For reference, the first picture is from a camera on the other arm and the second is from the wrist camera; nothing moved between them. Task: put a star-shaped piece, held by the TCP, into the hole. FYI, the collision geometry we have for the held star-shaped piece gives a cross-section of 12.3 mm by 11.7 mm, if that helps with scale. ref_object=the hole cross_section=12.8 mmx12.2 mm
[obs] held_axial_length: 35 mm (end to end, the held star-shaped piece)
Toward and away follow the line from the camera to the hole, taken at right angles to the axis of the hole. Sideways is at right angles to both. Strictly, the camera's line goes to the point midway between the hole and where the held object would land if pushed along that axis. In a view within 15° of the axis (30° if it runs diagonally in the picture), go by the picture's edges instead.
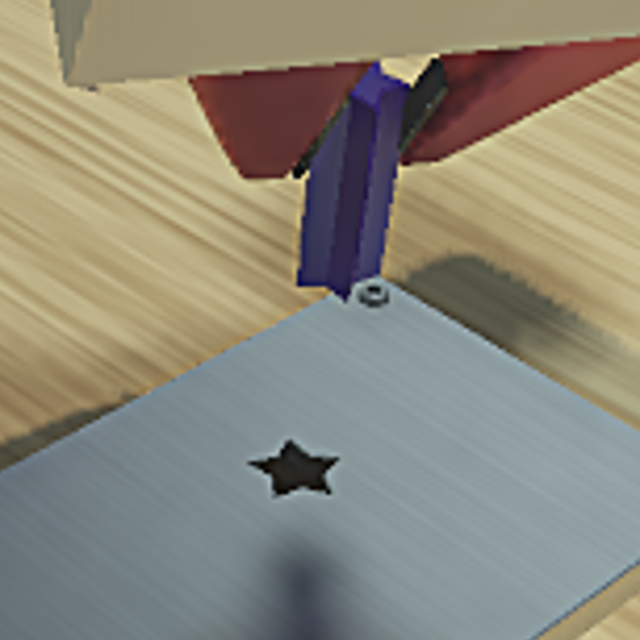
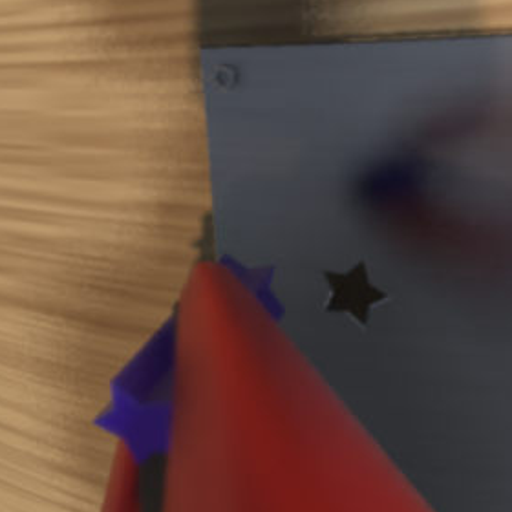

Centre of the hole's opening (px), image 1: [297, 469]
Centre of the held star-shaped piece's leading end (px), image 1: [333, 273]
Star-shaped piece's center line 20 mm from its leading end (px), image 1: [349, 165]
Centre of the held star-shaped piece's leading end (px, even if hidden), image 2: [248, 287]
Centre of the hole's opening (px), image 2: [352, 294]
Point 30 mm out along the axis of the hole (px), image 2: [277, 375]
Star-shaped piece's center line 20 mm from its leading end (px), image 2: [192, 360]
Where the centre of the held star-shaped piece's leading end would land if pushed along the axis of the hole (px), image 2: [316, 231]
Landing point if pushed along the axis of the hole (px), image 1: [320, 415]

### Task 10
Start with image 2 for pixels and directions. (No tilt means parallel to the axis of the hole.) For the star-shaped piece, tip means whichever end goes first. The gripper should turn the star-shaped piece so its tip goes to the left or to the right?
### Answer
So the tip goes to the right.

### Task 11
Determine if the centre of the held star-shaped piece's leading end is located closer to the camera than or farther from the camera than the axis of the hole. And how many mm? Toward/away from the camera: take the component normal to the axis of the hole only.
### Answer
4 mm closer

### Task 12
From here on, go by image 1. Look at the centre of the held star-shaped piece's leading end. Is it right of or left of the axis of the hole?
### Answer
Right

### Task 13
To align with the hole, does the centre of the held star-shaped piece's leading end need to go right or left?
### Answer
Left

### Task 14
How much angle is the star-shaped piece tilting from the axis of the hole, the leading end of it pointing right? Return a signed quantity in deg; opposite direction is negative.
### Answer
-2

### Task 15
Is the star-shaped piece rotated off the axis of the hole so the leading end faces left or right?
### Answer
Left
